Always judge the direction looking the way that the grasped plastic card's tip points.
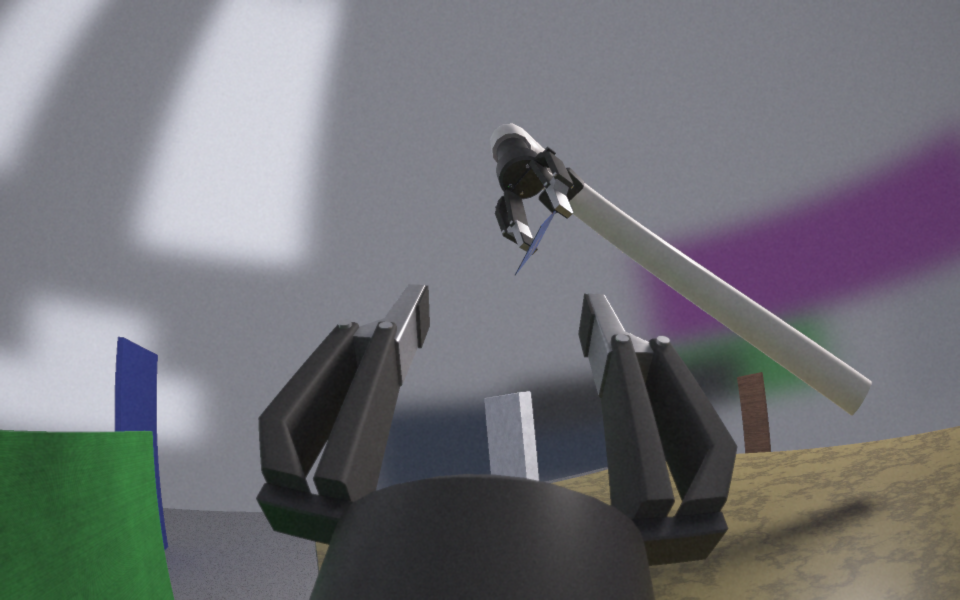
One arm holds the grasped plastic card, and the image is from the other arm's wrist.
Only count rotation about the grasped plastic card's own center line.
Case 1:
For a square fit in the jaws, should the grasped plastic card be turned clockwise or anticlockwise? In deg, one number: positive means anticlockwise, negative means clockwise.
14

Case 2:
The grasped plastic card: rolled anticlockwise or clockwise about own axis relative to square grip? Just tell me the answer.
Clockwise

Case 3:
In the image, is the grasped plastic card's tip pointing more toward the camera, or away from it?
Toward
